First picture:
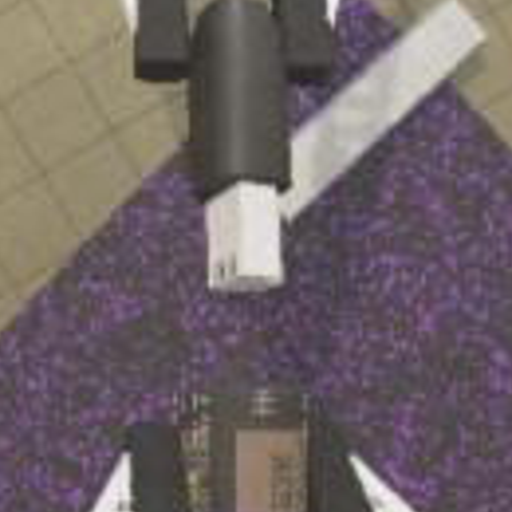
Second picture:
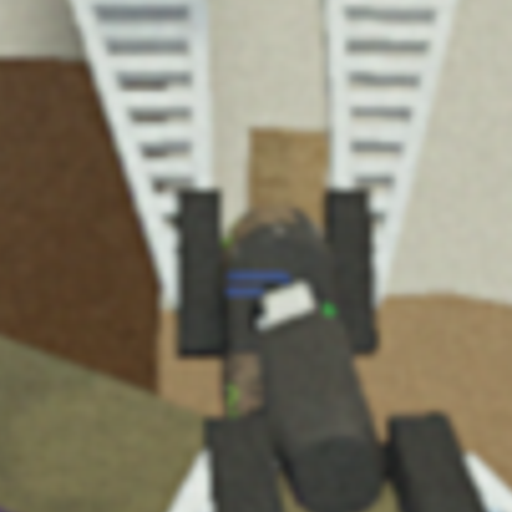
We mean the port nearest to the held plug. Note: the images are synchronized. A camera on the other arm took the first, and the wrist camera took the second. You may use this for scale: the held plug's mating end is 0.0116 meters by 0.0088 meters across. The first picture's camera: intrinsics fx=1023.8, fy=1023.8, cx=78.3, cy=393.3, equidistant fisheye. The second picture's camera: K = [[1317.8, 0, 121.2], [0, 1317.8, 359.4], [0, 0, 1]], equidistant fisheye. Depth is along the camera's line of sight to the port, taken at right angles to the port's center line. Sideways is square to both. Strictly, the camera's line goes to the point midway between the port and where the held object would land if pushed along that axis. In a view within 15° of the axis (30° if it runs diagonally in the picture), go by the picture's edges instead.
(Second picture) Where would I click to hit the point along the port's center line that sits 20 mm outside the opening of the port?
(297, 355)
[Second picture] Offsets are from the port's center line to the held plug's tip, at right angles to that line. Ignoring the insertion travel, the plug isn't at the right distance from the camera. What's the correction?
Move it farther from the camera.
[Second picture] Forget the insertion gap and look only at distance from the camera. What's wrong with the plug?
Too close to the camera.
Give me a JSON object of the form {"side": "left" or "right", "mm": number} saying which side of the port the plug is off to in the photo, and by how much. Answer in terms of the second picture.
{"side": "right", "mm": 1.5}
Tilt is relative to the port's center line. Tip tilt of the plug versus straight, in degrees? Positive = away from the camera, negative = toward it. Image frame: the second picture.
-6°
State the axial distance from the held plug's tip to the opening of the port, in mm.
16.3 mm
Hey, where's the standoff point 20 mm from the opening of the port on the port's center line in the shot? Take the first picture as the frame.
(239, 264)
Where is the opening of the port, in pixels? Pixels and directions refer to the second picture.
(284, 316)
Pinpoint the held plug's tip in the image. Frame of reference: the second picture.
(296, 321)
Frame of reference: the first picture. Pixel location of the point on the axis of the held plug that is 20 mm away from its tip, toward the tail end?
(239, 165)
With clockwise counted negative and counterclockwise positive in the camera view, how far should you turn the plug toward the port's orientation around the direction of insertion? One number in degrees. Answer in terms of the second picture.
-20°
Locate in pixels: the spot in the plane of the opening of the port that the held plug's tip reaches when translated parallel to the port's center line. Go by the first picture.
(244, 386)
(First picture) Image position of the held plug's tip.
(243, 283)
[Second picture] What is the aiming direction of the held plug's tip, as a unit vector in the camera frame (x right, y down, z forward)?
[0.01, -0.44, 0.90]
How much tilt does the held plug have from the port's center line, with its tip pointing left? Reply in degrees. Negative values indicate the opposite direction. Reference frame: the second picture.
-2
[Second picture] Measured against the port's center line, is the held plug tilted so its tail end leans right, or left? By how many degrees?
Left, 2°
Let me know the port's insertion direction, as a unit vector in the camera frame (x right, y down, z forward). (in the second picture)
[0.01, -0.34, 0.94]
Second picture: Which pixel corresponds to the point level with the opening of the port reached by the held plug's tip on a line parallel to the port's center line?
(285, 291)
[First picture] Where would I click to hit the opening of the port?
(240, 386)
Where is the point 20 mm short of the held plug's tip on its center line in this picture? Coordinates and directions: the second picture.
(310, 377)
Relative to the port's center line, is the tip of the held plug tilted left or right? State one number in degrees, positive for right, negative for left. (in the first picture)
1
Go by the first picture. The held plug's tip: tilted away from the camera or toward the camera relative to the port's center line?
Toward
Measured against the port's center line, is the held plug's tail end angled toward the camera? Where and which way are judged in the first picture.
No
